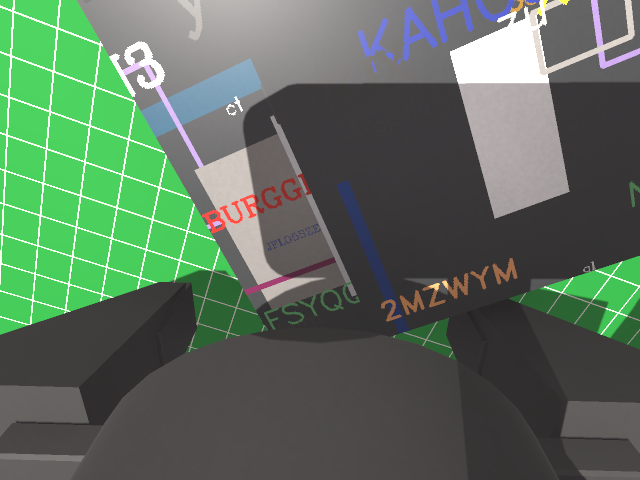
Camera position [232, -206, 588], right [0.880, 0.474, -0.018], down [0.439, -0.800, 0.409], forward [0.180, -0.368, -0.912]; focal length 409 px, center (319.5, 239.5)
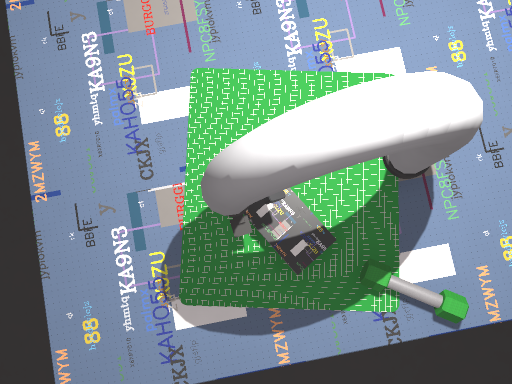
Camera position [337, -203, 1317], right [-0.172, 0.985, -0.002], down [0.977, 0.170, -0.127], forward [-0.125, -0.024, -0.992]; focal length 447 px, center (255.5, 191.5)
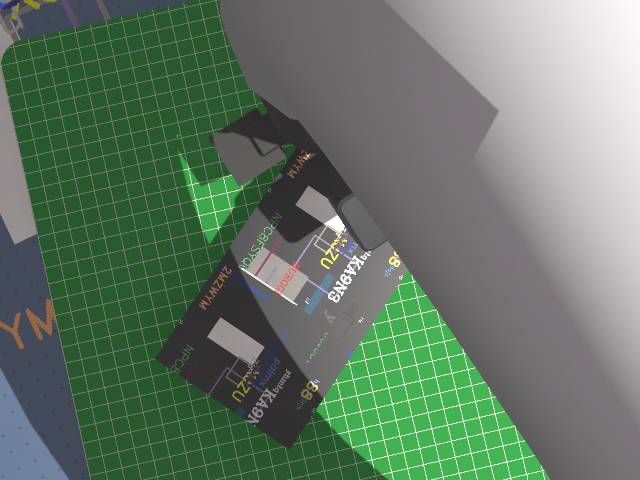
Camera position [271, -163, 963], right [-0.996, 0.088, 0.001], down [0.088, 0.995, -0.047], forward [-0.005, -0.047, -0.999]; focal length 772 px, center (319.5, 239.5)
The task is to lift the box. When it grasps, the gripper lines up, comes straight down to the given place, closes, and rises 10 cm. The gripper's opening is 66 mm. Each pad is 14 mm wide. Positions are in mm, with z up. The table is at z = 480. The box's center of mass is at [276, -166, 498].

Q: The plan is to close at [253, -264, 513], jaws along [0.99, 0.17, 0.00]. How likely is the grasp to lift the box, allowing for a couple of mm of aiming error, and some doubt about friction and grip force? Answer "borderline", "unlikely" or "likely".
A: unlikely
